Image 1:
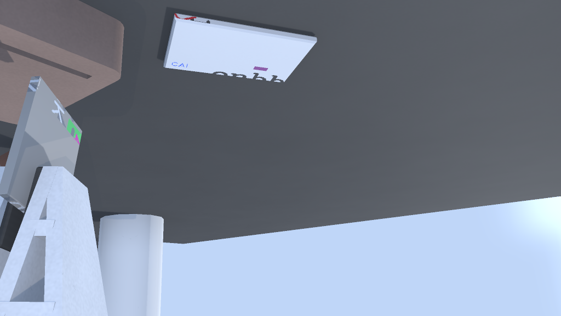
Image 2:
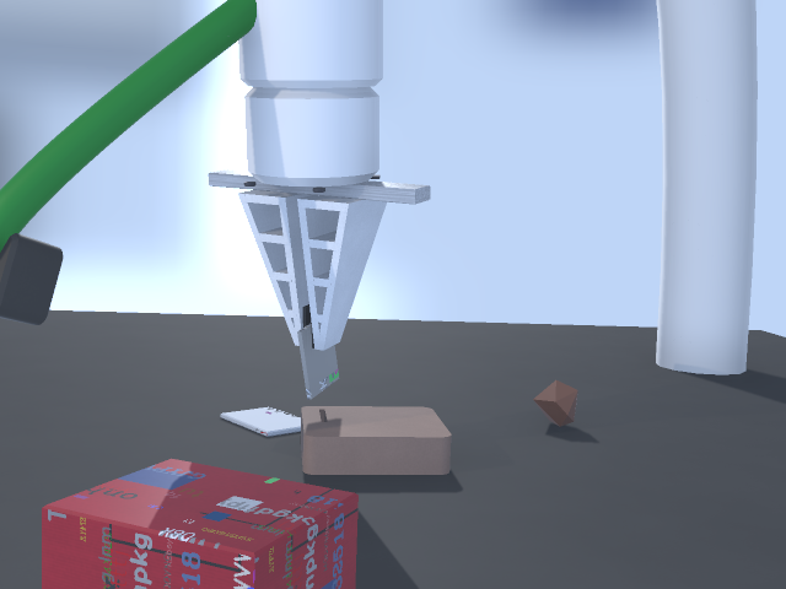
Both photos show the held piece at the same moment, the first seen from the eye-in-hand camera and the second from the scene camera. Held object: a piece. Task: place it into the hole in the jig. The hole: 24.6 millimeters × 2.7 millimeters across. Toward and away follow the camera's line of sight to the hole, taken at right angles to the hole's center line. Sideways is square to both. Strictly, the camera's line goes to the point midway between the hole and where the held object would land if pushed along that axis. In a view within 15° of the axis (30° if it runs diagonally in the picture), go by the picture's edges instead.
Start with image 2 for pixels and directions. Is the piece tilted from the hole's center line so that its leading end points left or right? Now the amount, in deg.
right, 9°

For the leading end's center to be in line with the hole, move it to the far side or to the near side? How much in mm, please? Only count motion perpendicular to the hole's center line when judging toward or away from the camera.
near side, 4.6 mm

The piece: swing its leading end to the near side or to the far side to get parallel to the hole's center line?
near side

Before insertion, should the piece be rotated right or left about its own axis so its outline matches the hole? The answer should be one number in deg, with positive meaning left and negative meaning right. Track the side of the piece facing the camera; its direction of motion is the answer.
-36

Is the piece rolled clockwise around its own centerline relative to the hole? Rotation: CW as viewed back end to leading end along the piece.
yes

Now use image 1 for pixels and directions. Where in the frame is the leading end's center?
(59, 105)

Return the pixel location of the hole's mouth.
(46, 61)

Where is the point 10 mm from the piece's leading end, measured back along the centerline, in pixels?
(51, 136)

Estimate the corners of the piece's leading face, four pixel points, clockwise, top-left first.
(31, 76), (40, 75), (82, 130), (75, 131)

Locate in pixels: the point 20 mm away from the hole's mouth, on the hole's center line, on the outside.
(37, 132)

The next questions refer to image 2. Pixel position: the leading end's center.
(323, 388)

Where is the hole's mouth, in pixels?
(323, 415)

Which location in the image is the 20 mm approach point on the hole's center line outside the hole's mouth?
(324, 371)

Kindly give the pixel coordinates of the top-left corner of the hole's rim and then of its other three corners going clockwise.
(318, 409), (324, 409), (327, 421), (321, 421)

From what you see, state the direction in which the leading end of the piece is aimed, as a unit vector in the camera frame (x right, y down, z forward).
[0.11, 0.95, 0.29]

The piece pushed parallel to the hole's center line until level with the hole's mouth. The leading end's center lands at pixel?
(323, 412)

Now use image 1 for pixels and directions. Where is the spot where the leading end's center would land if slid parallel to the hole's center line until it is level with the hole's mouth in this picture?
(63, 68)
